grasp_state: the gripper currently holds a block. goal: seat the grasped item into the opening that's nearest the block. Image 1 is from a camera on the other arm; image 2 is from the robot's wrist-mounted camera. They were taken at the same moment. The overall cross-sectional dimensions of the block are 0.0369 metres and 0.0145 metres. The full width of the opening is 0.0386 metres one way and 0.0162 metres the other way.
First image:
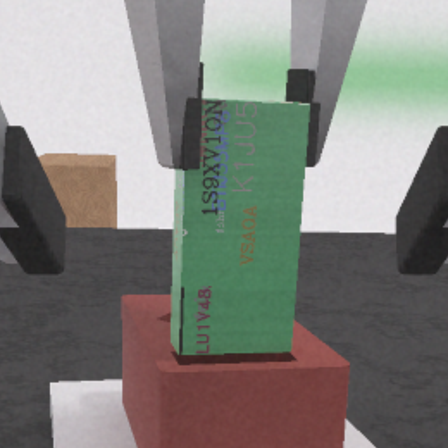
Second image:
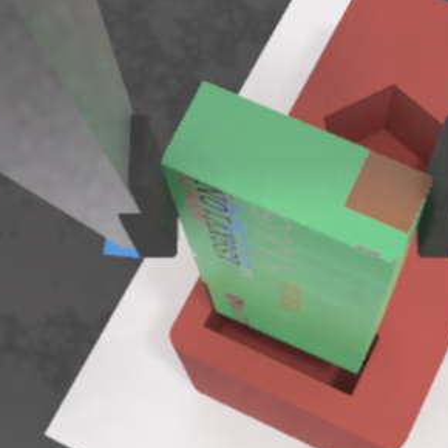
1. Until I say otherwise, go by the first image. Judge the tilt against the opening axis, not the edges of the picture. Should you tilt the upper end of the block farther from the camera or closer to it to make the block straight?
farther
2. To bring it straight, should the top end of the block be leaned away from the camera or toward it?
Lean it 2 degrees away from the camera.
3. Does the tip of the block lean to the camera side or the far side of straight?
It leans to the far side, by 2°.
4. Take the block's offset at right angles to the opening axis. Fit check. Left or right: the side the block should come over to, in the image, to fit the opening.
Right
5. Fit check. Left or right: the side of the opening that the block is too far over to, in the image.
Left
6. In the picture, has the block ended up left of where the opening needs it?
Yes
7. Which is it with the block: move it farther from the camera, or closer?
Move it closer to the camera, 3.6 mm.
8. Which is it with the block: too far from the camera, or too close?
Too far from the camera, 3.6 mm.
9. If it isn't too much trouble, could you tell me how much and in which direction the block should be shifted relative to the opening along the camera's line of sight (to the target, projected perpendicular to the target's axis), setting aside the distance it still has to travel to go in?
3.6 mm toward the camera
